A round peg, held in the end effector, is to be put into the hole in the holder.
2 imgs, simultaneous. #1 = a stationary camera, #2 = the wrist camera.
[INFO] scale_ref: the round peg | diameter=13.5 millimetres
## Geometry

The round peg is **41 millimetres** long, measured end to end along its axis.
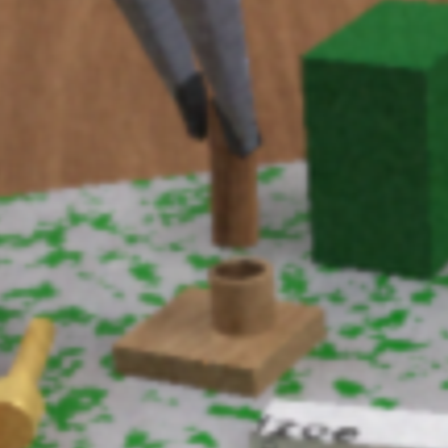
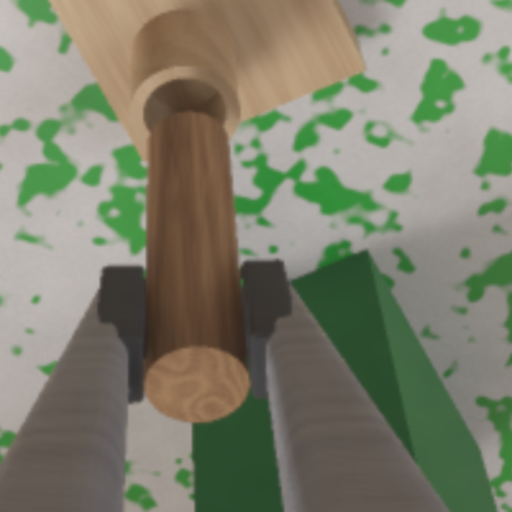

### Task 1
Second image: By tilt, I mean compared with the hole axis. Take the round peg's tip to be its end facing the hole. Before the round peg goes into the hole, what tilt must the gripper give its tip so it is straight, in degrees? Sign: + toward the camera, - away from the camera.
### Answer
-3.4°

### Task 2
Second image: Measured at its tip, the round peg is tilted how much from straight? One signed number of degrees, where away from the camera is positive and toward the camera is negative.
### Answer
-3.4°

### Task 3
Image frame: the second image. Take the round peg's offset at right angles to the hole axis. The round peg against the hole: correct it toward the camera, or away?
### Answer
away

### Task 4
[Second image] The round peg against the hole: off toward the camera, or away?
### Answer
toward the camera
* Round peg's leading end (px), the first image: (235, 241)
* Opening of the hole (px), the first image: (240, 270)
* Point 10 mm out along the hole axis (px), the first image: (238, 236)
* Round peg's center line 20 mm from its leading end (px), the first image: (233, 172)
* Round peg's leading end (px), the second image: (188, 145)
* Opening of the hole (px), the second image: (184, 113)
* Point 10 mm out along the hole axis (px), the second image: (186, 155)
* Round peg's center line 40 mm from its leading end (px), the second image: (196, 375)
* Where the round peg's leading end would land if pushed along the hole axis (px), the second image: (186, 109)
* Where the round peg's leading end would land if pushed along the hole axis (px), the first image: (237, 270)

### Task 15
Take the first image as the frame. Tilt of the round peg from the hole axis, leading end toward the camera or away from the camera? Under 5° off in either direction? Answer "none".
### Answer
none

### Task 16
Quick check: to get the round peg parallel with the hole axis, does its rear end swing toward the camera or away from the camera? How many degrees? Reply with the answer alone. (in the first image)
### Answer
Toward, 1.9°
